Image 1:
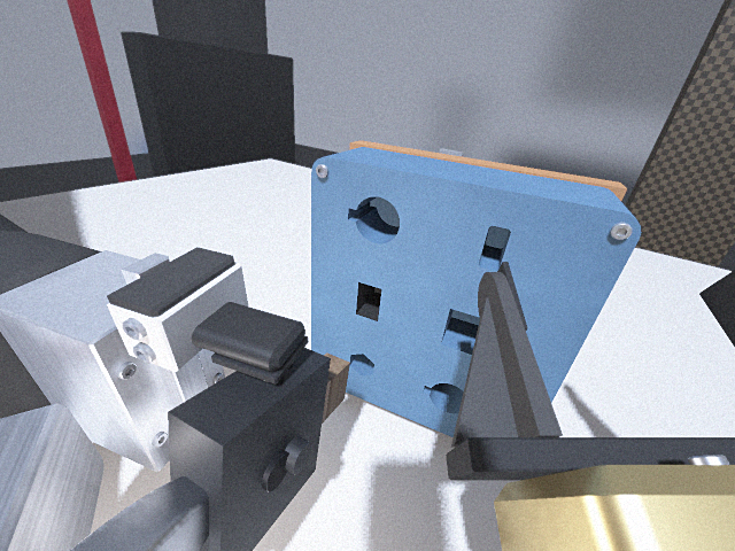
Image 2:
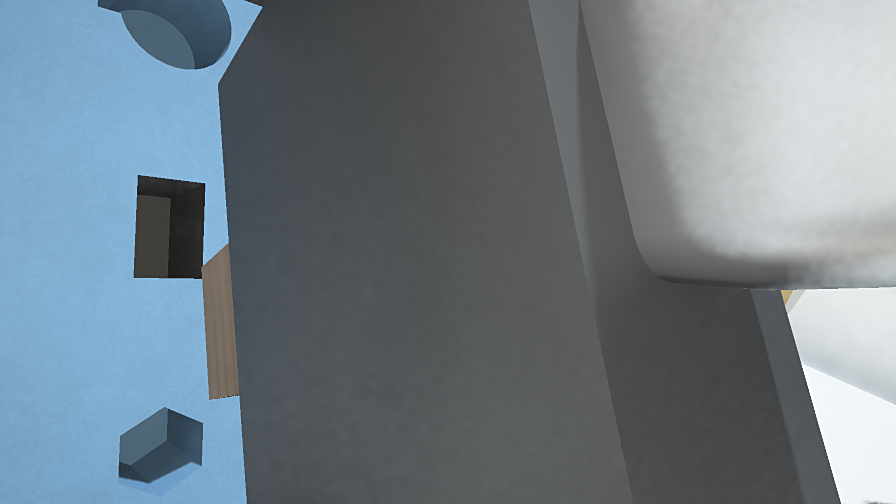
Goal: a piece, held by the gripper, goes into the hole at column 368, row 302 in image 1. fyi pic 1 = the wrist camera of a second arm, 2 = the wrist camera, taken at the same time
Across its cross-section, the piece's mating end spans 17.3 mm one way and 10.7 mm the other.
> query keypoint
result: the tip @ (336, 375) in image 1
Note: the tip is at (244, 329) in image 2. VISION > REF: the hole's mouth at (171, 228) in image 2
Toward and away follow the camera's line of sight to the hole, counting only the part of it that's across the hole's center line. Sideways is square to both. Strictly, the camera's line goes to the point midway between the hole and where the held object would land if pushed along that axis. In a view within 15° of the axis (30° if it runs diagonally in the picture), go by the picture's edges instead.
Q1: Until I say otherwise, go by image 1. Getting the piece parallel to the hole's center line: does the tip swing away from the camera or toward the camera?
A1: toward
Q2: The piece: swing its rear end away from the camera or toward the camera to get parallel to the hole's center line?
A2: away
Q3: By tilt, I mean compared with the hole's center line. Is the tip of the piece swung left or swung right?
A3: It's swung right.
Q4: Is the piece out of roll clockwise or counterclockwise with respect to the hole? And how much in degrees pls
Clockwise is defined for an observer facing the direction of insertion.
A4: 1° counterclockwise
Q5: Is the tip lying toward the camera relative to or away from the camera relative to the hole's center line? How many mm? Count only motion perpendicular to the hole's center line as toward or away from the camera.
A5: 14.3 mm away
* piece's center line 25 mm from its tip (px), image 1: (298, 411)
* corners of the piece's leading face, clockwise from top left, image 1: (328, 353), (350, 362), (344, 397), (323, 387)
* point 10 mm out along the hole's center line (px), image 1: (359, 313)
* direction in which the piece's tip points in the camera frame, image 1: [0.43, -0.22, 0.88]
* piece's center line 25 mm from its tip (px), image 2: (323, 292)
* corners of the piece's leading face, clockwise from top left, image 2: (202, 271), (276, 271), (286, 385), (209, 396)
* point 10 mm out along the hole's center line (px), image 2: (188, 223)
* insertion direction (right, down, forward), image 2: [-0.66, 0.05, 0.75]
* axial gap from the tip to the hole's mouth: 31.6 mm
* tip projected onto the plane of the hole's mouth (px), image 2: (176, 319)
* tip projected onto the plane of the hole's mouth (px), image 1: (368, 331)
